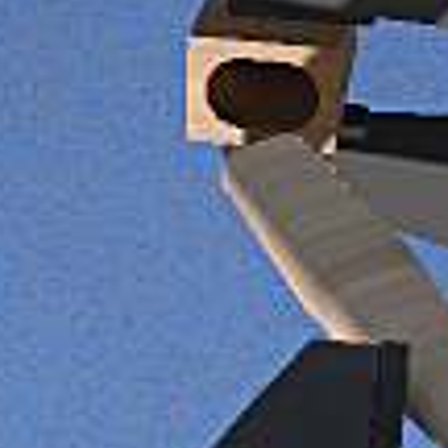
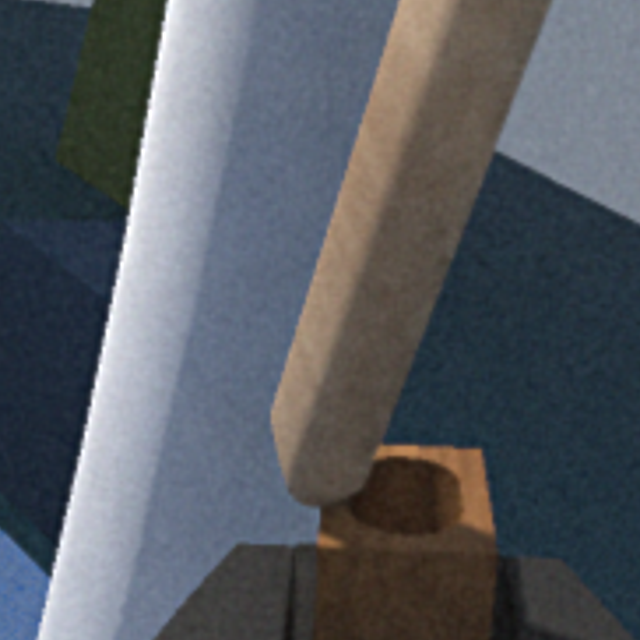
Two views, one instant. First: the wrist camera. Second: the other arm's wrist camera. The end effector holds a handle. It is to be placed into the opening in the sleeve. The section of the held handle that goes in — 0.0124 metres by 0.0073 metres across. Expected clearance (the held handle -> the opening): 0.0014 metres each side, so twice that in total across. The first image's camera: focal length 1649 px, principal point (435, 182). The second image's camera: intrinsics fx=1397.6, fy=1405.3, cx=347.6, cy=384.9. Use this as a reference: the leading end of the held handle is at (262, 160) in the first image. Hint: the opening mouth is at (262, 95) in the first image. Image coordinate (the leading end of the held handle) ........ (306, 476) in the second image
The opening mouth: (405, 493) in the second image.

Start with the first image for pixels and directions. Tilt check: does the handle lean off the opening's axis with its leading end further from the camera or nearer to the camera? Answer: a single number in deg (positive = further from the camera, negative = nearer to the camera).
+17

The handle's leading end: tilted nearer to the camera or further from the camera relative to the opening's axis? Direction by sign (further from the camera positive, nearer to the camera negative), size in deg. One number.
+17

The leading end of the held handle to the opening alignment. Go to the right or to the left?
left

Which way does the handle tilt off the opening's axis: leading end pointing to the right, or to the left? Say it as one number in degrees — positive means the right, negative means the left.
-13

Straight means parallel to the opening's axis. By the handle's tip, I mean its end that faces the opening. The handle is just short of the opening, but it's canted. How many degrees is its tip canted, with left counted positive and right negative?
+13°

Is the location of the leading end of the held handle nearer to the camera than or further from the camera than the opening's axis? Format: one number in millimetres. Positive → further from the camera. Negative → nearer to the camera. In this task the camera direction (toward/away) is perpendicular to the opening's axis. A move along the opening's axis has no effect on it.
+8

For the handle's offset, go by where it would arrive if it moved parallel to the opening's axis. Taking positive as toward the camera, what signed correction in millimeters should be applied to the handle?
+8 mm

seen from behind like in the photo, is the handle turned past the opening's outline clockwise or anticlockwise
anticlockwise

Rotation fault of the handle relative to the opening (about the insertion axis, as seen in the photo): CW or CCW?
CCW
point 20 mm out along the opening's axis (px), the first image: (240, 158)
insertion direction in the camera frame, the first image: [0.03, -0.43, 0.90]
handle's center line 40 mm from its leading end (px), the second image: (446, 77)
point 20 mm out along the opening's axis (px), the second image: (419, 278)
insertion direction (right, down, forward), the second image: [-0.04, 0.92, 0.39]
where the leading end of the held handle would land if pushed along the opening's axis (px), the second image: (306, 491)
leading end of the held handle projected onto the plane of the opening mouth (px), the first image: (263, 156)

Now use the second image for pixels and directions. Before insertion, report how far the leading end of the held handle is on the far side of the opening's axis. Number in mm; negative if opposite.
-1

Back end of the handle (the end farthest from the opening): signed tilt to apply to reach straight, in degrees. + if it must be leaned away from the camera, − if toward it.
17°

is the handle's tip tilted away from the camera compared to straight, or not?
yes
